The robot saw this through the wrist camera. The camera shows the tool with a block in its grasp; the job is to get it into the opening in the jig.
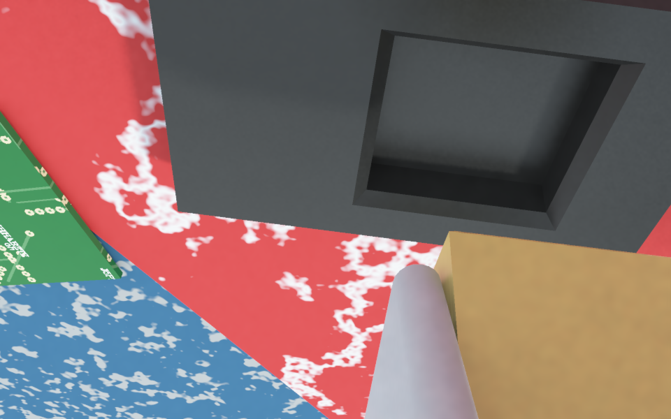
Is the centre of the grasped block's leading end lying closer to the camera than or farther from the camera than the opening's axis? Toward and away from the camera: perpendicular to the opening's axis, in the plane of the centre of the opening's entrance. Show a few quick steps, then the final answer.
Leading end at (536, 315), opening at (479, 143)
Gap along the axis ≈ 33.0 mm
Pushed straight in, it lands at (510, 116)
Its miss has a component of 23.2 px closer to the camera
Scale that way ≈ 5.16 px/mm
Offset = 23.2 / 5.16 = 4.5 mm
Final answer: closer
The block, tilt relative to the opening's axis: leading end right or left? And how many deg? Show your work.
Leading end at (536, 315)
10 mm back along its center line: (551, 401)
If it were straight, that would be at (547, 401)
The difference has a component of 4.1 px right
At about 10.6 px/mm, that's 4.1 / 10.6 = 0.4 mm
Its tail end leans asin(0.4 / 10) = 2° that way, so its leading end points left
Final answer: left, 2°
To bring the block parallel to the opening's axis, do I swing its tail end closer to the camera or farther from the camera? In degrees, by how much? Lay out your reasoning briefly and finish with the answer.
If it were straight, the block would be seen about 58° from end-on
It's seen about 59° from end-on
Its tail end leans 59 - 58 = 1° farther from the camera, so its leading end points closer to the camera
Final answer: closer, 1°
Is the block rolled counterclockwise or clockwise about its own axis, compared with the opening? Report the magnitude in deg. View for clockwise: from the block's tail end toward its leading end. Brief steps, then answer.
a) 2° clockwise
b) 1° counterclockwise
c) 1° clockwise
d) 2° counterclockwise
Across its leading end, its midline runs from (424, 302) to (645, 327)
Matched to the opening, that would run from (423, 304) to (647, 325)
So it's rolled about 2° clockwise
Final answer: a
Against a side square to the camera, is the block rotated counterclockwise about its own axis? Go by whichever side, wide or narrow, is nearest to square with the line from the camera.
no
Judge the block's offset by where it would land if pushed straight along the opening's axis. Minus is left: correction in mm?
-4.7 mm
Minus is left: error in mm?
4.7 mm
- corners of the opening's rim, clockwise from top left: (394, 44), (624, 74), (547, 221), (365, 198)
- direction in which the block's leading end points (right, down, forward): [0.05, -0.75, 0.66]
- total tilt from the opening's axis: 2°
